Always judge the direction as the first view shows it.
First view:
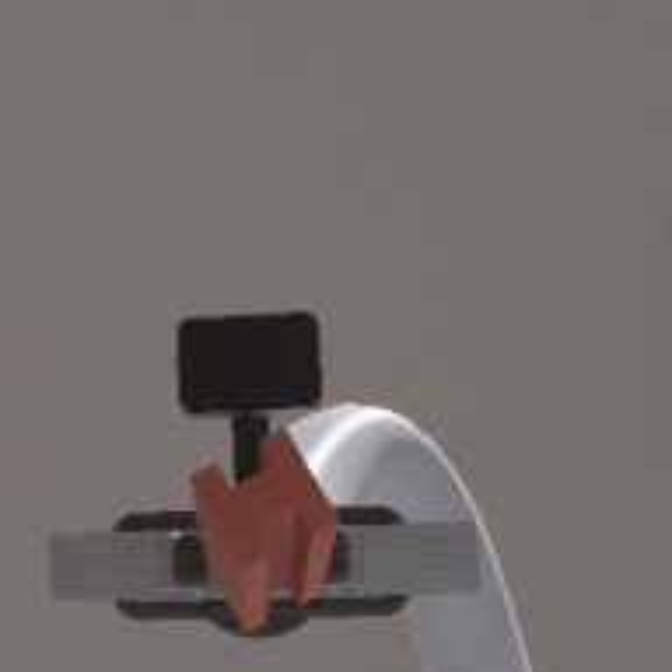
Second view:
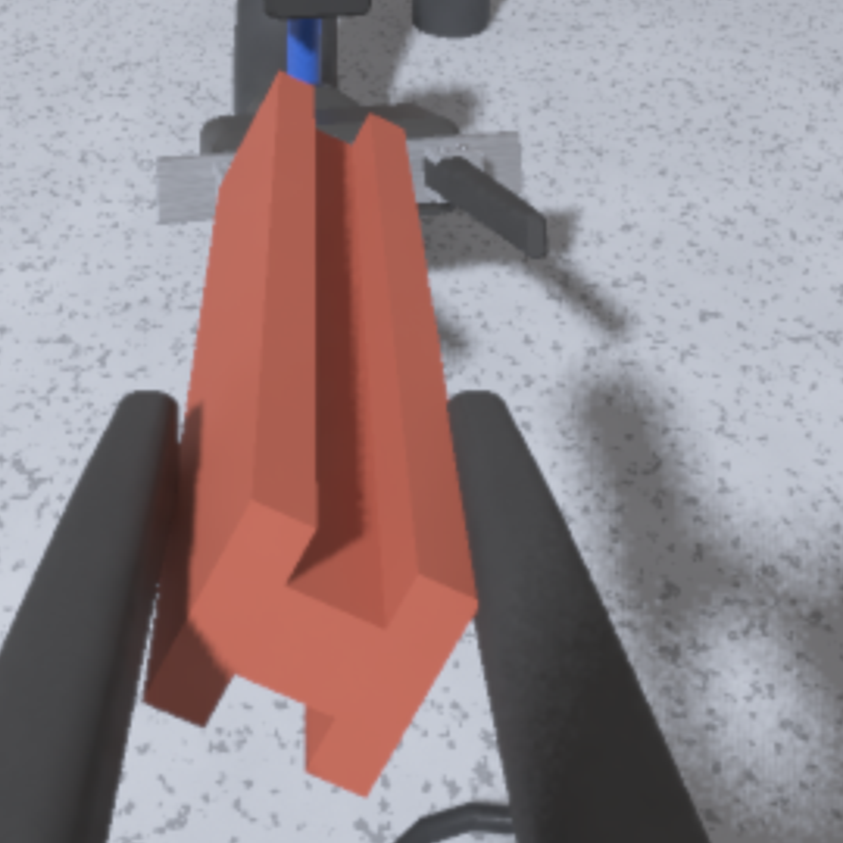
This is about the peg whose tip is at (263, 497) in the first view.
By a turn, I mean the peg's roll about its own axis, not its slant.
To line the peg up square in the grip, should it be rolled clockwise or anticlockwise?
Clockwise
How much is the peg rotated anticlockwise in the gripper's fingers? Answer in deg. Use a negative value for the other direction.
26
